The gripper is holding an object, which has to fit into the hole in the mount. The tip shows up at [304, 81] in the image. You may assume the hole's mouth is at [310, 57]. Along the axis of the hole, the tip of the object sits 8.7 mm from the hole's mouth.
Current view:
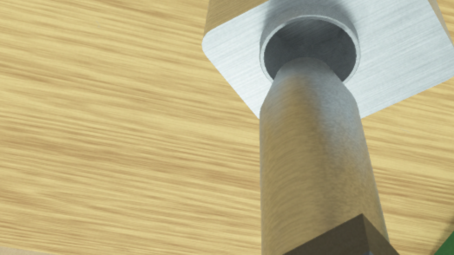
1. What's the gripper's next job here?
Swing the object's rear end 2° to the left and 3° away from the viewer, pivoting on its tip. Shift the object 2.5 mm to the right and 3.4 mm toward the viewer. Then guide it straight in.
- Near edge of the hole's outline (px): [307, 19]
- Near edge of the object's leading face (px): [302, 57]
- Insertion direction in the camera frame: [-0.04, -0.54, 0.84]
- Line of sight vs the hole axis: 37°
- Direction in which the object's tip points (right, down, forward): [-0.08, -0.49, 0.87]
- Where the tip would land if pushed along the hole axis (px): [303, 66]
